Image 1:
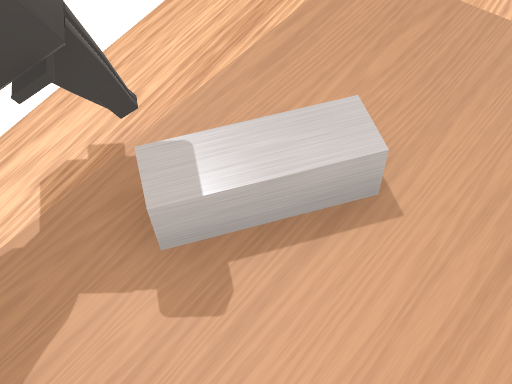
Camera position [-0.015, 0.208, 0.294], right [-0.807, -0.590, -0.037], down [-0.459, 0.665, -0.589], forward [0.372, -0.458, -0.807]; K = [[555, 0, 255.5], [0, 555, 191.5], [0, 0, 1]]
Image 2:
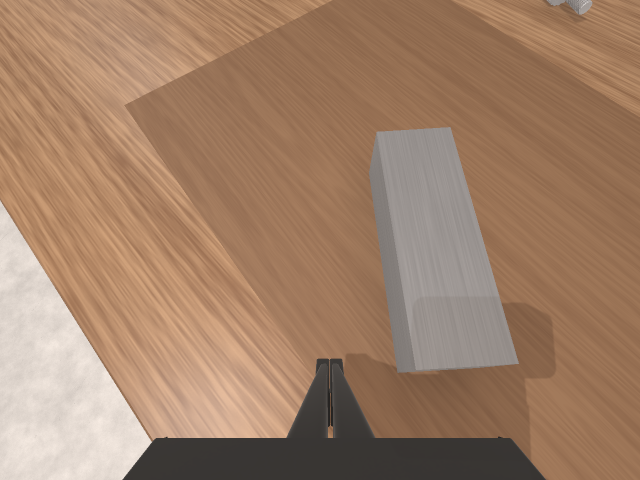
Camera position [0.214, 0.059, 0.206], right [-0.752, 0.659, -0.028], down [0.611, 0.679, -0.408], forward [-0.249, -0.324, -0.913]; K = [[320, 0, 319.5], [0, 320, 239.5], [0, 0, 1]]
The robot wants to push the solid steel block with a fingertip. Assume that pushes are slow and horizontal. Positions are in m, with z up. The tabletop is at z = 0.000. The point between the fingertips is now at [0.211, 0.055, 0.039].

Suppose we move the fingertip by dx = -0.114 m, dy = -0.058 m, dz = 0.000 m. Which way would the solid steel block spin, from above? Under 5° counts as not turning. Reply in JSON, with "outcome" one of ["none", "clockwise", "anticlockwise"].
{"outcome": "clockwise"}
